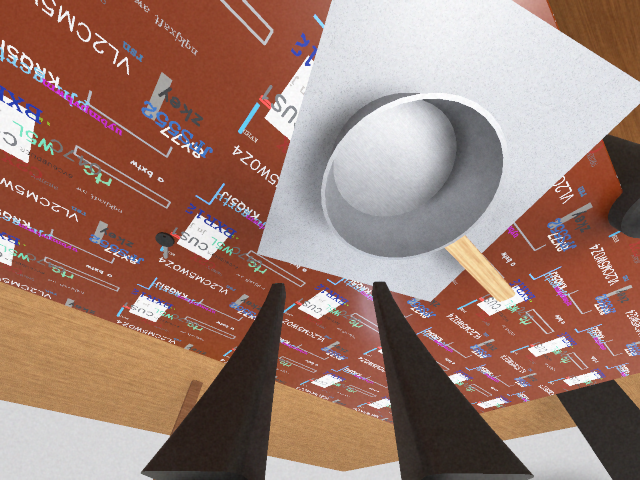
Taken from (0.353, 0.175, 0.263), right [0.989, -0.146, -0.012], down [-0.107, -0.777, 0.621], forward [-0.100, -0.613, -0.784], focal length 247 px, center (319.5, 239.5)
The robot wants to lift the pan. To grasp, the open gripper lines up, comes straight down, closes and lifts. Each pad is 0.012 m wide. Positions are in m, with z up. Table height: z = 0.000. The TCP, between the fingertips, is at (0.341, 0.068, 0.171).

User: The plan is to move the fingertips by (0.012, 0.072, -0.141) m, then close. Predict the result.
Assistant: A finger hits the pan on the way in.

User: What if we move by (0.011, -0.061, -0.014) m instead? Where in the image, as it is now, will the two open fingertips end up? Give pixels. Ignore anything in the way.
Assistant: (320, 325) and (385, 325)

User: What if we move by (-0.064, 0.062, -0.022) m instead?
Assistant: (138, 186) and (234, 183)
